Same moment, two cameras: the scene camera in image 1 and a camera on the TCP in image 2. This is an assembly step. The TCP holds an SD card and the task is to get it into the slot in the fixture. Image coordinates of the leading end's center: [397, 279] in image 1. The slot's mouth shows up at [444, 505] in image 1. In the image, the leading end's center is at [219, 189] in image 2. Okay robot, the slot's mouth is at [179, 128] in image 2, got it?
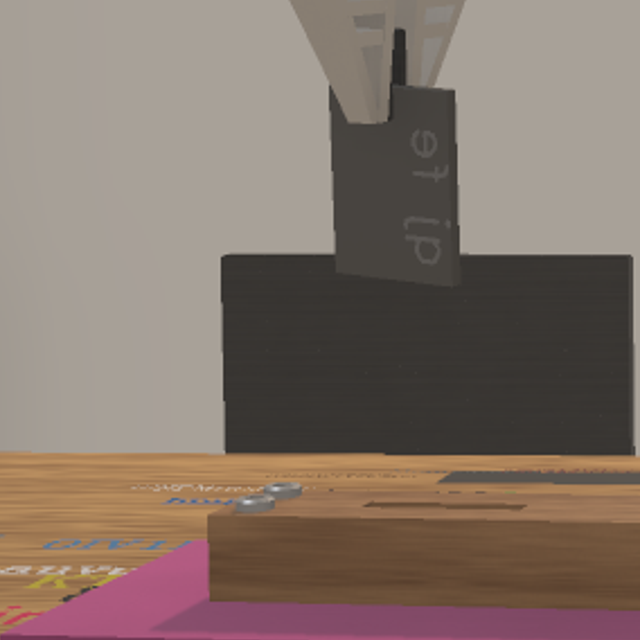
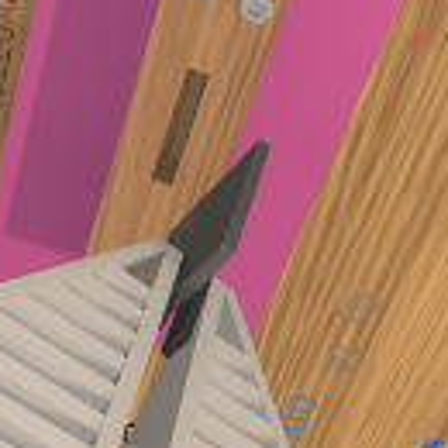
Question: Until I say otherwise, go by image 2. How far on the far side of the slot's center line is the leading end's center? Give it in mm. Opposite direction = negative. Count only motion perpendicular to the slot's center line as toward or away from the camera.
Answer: -9
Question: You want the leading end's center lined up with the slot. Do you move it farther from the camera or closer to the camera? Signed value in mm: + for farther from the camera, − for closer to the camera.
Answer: +9
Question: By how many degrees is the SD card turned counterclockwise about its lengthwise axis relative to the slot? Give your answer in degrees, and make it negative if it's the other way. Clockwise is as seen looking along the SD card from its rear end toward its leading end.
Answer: -20
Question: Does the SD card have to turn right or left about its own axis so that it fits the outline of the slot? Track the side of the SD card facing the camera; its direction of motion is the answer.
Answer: Left
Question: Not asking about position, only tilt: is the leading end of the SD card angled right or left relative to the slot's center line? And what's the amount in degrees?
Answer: 7° right
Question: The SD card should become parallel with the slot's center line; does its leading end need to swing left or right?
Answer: Left
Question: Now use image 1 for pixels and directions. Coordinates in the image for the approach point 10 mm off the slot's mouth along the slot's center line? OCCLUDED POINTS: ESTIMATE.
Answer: [443, 444]
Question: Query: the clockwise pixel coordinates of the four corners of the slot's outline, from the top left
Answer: [360, 507], [370, 501], [528, 504], [520, 510]
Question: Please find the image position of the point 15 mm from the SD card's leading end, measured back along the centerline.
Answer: [394, 189]
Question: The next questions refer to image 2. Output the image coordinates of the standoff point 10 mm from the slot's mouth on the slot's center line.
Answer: [173, 152]
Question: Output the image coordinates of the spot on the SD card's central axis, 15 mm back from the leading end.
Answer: [200, 237]
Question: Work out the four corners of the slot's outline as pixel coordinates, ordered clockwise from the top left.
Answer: [187, 66], [209, 75], [172, 186], [150, 179]
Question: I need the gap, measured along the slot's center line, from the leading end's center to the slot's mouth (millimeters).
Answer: 36
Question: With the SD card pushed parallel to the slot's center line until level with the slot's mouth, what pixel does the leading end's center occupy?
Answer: [233, 99]
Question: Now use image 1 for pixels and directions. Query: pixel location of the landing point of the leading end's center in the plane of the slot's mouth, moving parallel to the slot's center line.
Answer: [401, 495]
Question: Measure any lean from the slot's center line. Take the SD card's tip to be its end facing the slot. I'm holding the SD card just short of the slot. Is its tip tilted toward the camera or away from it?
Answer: Away from the camera.
